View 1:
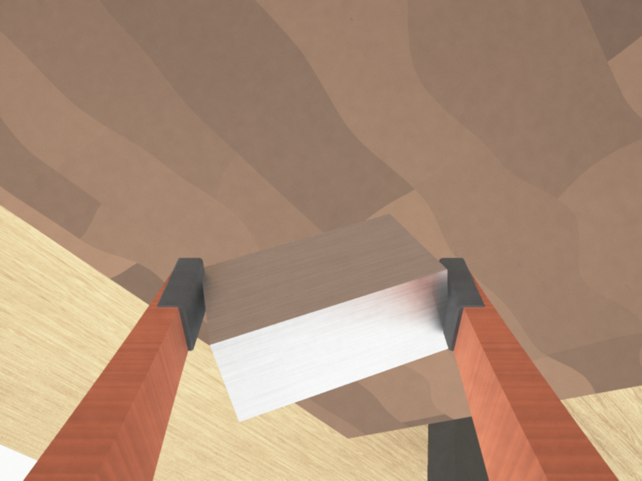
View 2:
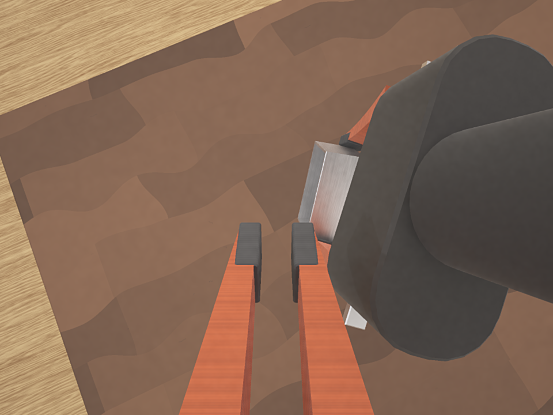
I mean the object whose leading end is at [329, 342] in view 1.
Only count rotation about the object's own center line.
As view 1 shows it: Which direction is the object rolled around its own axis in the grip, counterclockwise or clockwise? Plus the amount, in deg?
17° counterclockwise
